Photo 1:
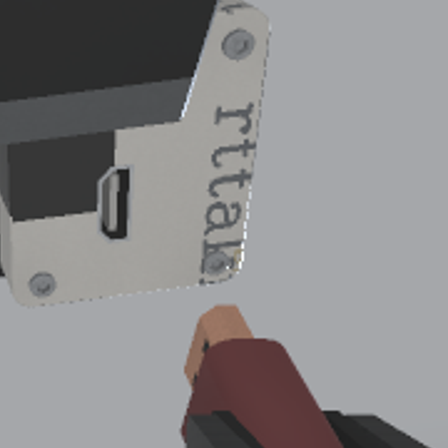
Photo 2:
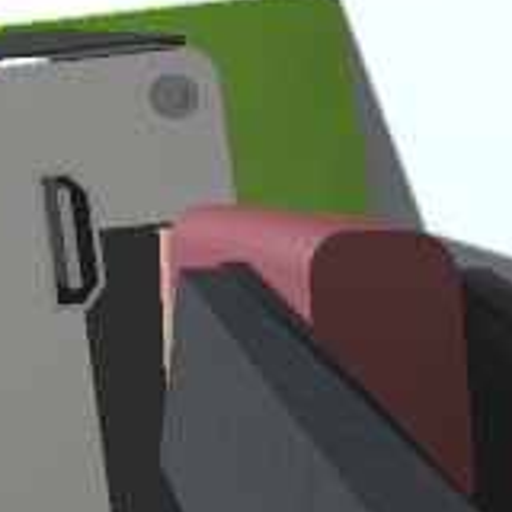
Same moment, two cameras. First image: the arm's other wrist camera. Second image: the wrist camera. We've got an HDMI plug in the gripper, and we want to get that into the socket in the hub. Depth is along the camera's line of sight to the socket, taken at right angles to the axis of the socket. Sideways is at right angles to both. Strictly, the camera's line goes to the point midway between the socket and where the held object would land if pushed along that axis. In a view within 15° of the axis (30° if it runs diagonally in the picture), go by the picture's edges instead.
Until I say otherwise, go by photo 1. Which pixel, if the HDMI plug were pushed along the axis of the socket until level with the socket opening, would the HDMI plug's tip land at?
(114, 205)
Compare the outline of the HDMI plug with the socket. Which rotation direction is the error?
Clockwise
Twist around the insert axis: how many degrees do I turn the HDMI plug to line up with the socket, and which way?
7°, counterclockwise
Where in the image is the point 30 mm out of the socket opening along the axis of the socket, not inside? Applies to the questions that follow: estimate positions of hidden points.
(180, 302)
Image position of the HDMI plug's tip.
(206, 343)
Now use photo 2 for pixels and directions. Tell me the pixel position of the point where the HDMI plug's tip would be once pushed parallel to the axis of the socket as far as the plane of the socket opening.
(71, 238)
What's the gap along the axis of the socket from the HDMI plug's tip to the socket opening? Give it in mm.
40 mm
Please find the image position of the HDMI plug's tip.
(188, 312)
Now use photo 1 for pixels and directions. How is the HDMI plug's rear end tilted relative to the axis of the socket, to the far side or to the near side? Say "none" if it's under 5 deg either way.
none
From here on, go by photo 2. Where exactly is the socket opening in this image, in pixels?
(71, 239)
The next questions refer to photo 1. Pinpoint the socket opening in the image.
(114, 205)
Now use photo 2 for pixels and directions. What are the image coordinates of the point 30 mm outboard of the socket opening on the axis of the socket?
(153, 291)
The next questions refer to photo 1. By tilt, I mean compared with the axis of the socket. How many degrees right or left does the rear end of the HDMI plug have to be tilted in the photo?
6° right.
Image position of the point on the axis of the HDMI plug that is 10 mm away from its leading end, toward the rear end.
(232, 396)
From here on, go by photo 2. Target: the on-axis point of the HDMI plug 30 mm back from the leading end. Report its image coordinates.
(373, 369)
